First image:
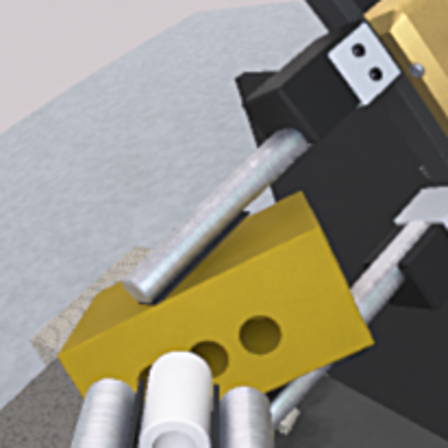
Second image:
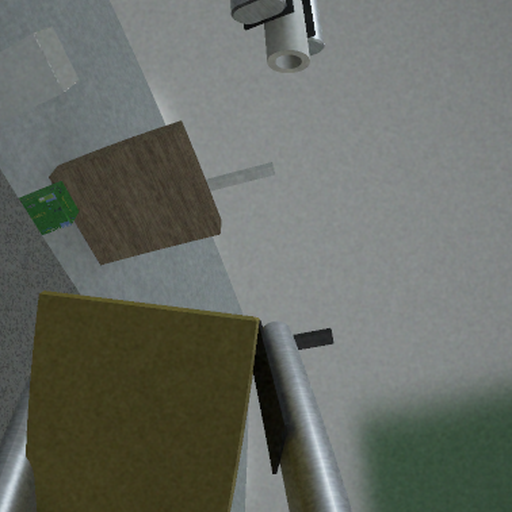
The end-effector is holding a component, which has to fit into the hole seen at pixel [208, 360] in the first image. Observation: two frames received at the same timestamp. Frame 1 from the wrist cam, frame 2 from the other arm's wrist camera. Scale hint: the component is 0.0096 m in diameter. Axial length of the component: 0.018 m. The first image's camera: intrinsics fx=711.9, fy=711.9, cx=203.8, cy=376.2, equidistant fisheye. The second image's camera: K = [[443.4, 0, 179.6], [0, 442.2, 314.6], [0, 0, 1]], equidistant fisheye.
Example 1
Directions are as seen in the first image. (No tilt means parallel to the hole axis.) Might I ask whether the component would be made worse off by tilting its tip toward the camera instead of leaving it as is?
Yes

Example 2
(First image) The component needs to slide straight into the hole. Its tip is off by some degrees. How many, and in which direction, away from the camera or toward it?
6 degrees, toward the camera.

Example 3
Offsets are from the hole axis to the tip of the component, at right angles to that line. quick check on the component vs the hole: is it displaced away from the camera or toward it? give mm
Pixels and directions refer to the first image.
toward the camera, 20.1 mm

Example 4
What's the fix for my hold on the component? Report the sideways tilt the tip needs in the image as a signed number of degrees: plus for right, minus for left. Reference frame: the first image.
3°

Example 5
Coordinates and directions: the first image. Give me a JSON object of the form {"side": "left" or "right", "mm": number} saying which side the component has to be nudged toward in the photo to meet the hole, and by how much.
{"side": "right", "mm": 4.5}

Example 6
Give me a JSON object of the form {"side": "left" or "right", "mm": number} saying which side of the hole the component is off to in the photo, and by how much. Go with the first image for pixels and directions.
{"side": "left", "mm": 4.5}
